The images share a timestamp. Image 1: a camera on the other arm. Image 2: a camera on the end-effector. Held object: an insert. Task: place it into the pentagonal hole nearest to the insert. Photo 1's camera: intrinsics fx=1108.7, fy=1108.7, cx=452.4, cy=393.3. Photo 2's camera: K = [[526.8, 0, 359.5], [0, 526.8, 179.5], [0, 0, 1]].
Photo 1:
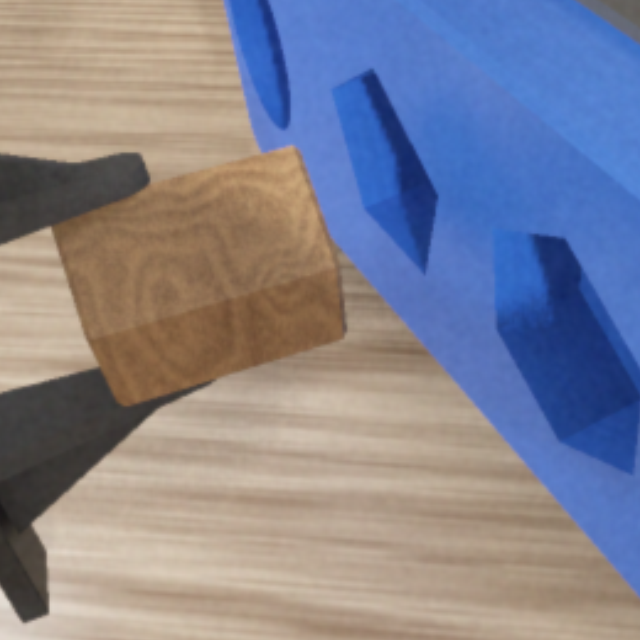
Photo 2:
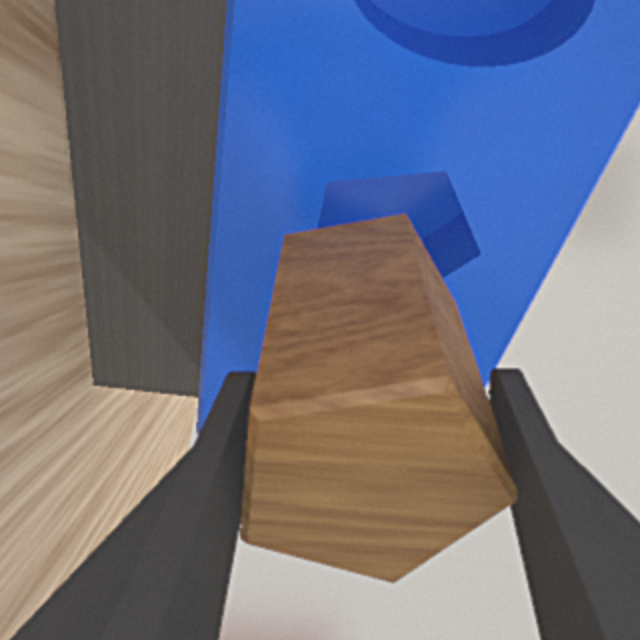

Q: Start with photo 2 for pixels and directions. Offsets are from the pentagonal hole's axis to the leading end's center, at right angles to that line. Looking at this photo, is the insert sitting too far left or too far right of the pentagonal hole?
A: It's sitting too far left.
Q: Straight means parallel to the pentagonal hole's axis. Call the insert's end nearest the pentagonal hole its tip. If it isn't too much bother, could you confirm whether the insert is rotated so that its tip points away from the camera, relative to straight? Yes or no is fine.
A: Yes
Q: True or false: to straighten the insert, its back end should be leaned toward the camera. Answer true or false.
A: false
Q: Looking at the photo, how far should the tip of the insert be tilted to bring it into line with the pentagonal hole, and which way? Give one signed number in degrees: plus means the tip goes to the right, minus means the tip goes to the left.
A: 2°
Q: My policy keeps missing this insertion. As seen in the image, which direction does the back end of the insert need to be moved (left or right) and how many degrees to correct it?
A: Left, 2 degrees
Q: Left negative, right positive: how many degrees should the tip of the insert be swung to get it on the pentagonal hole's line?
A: 2°
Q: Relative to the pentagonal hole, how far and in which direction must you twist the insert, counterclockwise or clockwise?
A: Twist it 4° clockwise.
